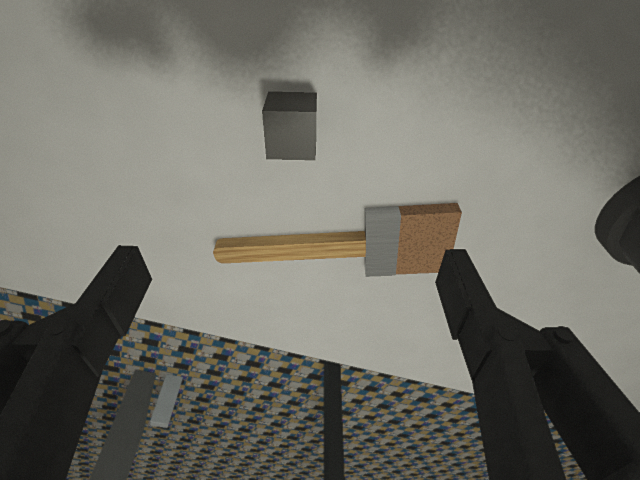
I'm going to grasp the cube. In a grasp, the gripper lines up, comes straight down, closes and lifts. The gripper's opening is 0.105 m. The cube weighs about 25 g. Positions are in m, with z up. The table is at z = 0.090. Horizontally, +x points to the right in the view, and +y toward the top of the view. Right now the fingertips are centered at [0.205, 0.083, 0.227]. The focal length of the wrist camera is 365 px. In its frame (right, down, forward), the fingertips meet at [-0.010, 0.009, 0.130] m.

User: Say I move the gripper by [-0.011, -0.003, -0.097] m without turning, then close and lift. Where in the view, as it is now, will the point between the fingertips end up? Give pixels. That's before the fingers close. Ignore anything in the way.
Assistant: [284, 145]

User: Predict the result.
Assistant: The fingers miss it, and close on air.

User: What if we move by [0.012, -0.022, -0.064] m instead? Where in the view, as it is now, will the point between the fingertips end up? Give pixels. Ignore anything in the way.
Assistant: [325, 207]

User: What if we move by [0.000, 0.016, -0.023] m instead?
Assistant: [294, 190]

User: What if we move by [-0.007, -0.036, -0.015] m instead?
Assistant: [284, 297]

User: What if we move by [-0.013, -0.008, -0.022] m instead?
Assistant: [266, 240]

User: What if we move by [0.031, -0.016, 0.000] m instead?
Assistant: [376, 293]

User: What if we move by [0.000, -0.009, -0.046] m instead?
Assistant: [300, 207]
